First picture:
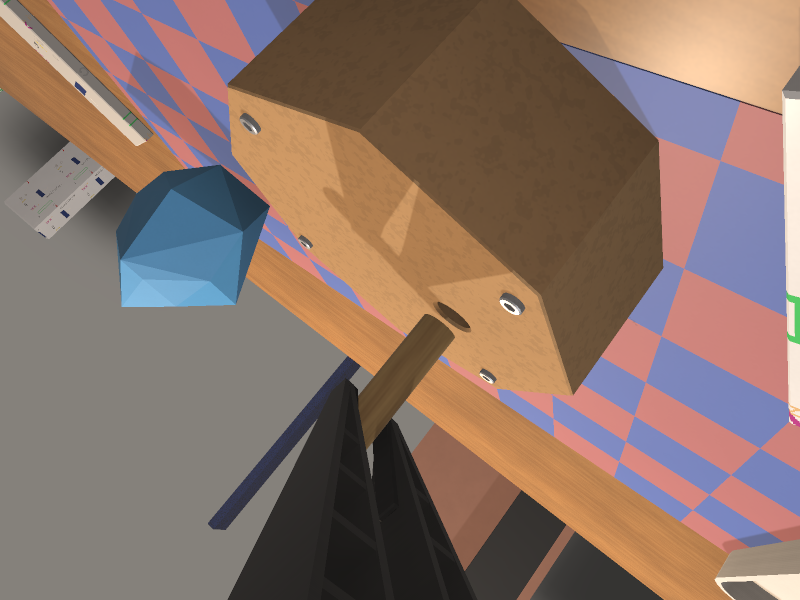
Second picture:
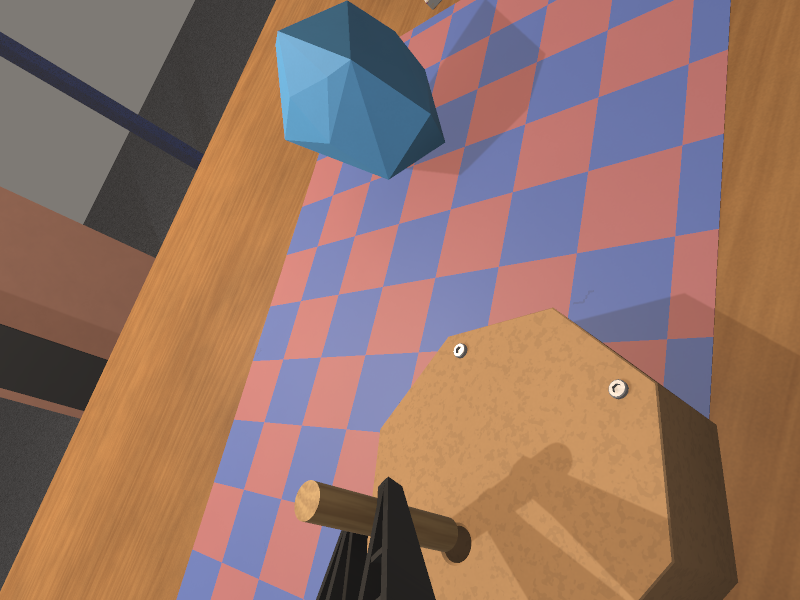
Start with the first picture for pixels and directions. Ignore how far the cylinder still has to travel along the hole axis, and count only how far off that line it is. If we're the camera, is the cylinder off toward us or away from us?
away from us
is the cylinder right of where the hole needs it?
no
